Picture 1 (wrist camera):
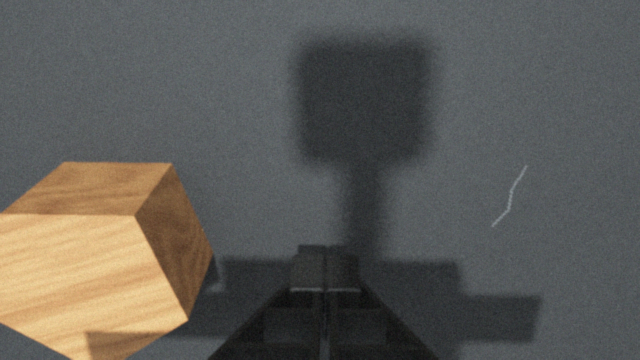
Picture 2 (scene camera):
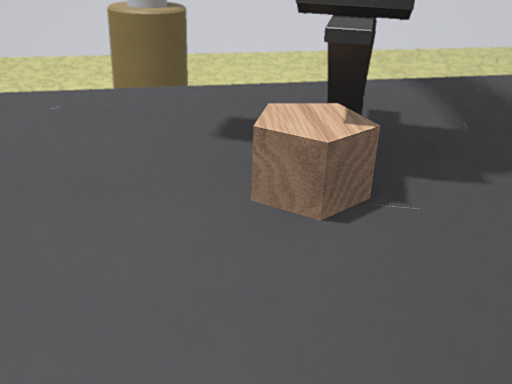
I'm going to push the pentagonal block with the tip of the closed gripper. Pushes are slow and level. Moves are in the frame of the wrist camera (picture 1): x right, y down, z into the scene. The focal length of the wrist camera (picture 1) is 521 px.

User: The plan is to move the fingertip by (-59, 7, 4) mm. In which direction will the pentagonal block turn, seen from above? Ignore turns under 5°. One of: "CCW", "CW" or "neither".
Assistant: CW
